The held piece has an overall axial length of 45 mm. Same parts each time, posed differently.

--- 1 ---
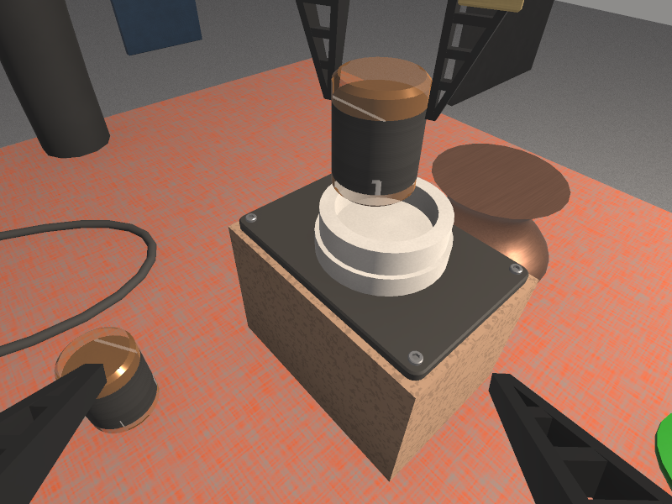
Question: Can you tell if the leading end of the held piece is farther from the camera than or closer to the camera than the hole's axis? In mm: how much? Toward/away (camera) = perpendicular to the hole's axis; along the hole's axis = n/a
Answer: 5.2 mm farther
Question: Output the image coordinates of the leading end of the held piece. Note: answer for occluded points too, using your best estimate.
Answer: [373, 184]
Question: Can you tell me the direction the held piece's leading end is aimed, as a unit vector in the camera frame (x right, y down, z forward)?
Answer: [-0.01, 0.73, 0.69]
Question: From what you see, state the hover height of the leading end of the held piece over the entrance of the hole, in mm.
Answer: 6.7

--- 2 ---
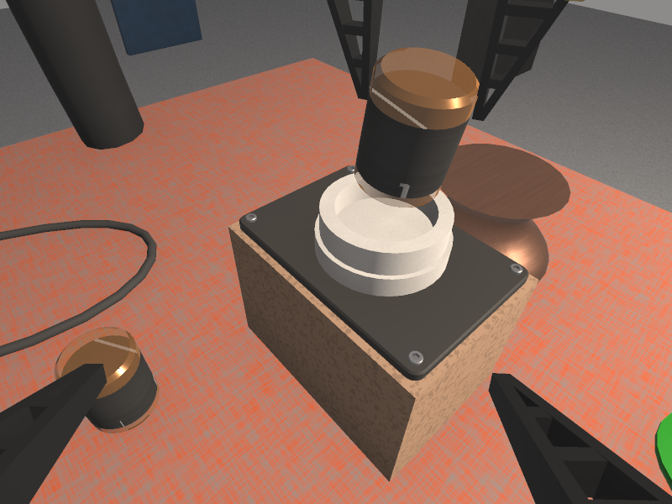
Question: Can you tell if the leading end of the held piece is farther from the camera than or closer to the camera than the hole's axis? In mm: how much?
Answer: 2.1 mm farther
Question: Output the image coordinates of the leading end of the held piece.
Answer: [396, 179]
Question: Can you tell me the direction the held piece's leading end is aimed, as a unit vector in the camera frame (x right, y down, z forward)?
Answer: [-0.11, 0.61, 0.78]
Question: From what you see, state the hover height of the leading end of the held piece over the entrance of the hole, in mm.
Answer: 12.1

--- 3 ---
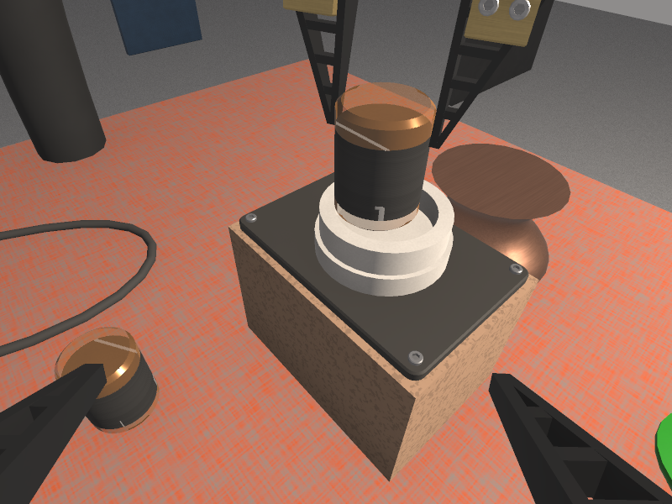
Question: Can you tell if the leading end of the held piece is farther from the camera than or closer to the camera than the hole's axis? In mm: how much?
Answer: 1.3 mm closer
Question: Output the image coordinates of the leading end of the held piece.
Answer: [375, 206]
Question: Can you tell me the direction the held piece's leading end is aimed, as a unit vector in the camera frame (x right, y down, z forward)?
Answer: [-0.01, 0.72, 0.69]
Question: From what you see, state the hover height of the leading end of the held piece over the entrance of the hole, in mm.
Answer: 0.4

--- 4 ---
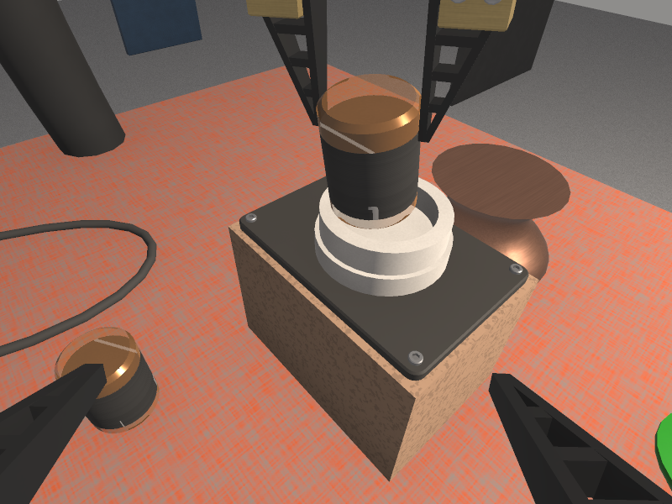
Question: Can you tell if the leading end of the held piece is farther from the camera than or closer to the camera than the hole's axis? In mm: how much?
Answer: 3.4 mm closer
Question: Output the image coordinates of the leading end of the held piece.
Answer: [373, 201]
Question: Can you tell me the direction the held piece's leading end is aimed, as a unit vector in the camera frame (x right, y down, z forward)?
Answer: [0.10, 0.64, 0.76]
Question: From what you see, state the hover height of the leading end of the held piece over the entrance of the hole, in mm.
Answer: 4.5

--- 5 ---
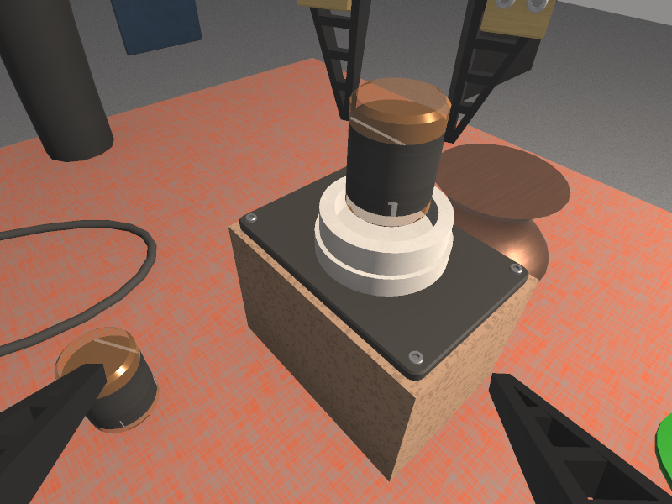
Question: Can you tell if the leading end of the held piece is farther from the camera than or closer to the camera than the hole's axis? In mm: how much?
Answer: 0.0 mm
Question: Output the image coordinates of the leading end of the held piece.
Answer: [386, 203]
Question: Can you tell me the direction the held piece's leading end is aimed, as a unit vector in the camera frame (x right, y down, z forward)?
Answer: [-0.02, 0.72, 0.69]
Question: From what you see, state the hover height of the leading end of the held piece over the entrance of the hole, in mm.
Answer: 1.8

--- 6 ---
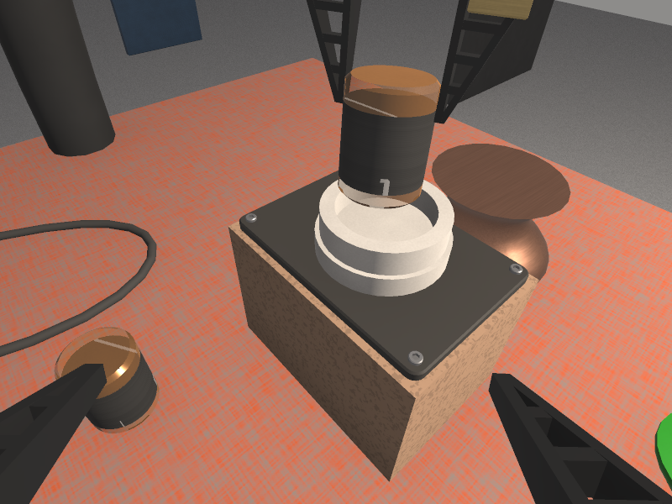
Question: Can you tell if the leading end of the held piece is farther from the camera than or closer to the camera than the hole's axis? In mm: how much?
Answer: 4.6 mm farther
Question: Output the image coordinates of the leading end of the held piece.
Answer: [378, 190]
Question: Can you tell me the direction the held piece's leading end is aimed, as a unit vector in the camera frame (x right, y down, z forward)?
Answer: [-0.06, 0.81, 0.59]
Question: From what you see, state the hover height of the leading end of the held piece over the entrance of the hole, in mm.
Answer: 4.5

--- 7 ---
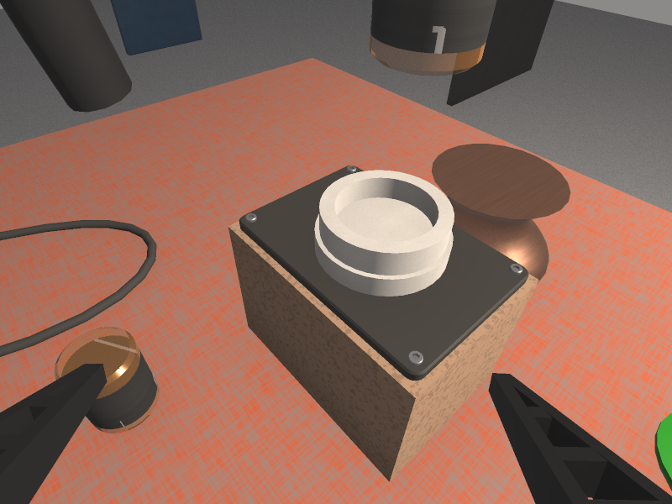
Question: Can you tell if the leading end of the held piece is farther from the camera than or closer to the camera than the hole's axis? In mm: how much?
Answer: 1.6 mm closer
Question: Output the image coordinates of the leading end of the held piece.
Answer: [423, 57]
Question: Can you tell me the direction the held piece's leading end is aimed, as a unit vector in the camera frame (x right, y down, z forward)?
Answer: [-0.02, 0.72, 0.69]
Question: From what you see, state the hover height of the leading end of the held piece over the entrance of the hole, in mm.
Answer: 59.5

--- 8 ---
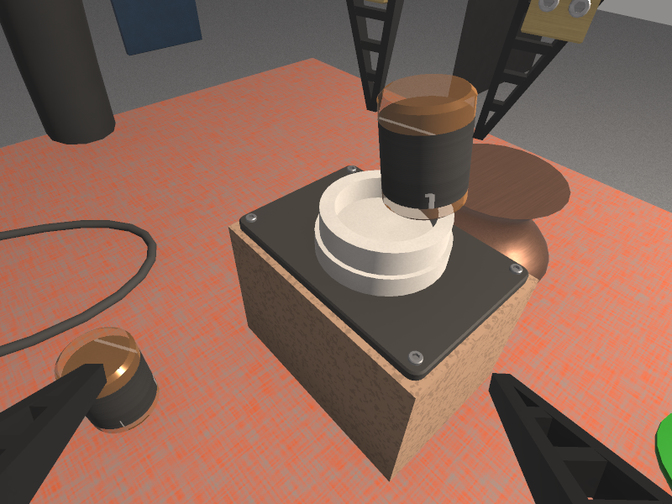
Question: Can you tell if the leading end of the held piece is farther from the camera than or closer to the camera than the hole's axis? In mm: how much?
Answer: 6.2 mm farther
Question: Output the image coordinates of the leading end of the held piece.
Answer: [423, 198]
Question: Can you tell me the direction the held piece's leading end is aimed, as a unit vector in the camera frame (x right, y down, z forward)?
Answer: [0.12, 0.76, 0.64]
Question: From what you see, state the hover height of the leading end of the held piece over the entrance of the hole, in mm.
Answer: 2.4
